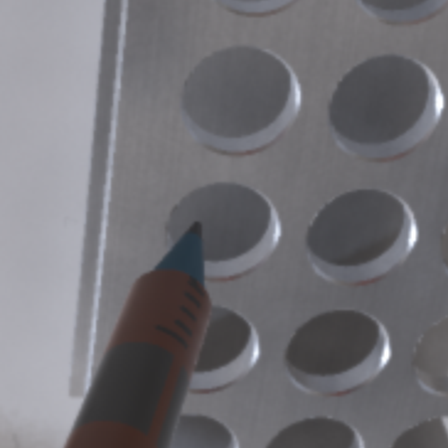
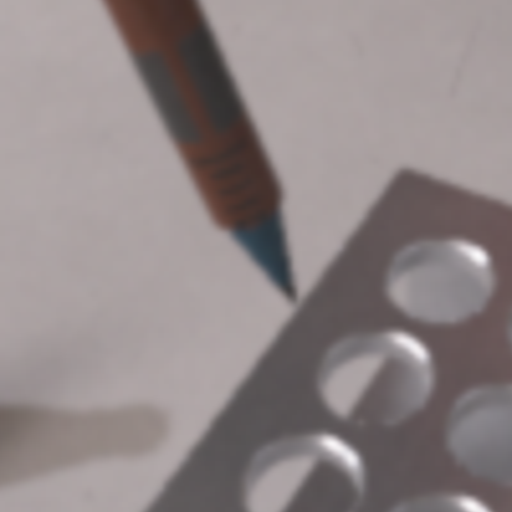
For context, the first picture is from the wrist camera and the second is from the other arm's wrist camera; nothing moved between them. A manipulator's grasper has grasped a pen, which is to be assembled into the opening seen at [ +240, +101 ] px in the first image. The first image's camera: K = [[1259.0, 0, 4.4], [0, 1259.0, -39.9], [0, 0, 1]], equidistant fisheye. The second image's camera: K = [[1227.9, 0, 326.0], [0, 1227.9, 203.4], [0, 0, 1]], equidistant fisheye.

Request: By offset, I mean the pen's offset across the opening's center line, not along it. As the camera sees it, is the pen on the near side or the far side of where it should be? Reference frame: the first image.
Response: the far side
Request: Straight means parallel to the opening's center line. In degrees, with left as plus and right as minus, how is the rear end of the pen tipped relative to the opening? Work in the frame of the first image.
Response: +15°
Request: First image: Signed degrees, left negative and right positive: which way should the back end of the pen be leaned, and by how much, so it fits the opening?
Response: +15°
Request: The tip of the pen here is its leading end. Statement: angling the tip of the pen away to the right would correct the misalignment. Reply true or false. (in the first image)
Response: false
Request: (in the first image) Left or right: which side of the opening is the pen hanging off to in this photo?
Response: left
